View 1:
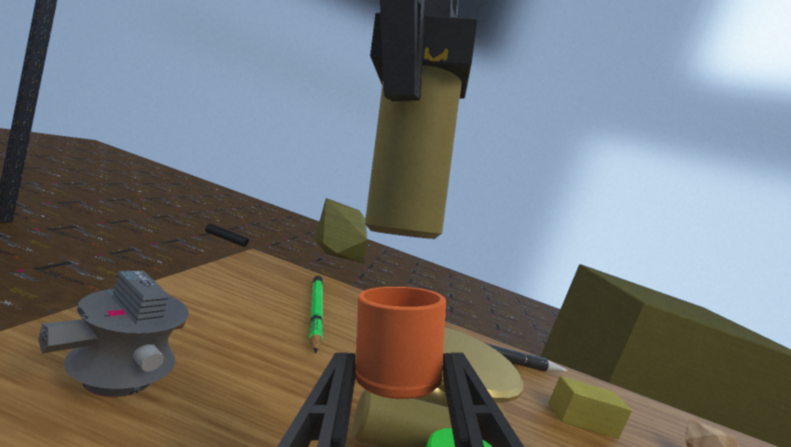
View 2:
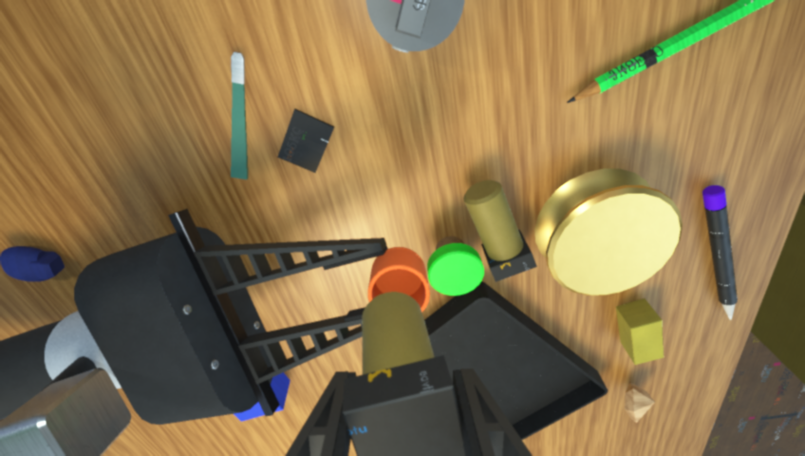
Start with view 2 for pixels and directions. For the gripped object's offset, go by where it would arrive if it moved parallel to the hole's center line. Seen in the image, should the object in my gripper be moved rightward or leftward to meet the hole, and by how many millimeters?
Rightward, 2.8 mm
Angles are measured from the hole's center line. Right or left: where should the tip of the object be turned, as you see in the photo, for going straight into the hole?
right
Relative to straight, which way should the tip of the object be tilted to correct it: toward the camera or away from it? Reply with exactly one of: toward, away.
away
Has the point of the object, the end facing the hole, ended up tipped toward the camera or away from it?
Toward the camera
